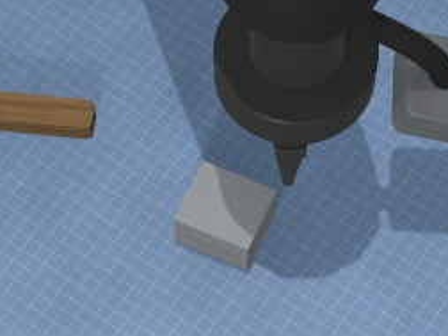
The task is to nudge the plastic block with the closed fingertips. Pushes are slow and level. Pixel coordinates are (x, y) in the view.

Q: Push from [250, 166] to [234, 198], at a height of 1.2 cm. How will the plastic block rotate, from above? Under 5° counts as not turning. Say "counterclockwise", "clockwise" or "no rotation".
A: no rotation
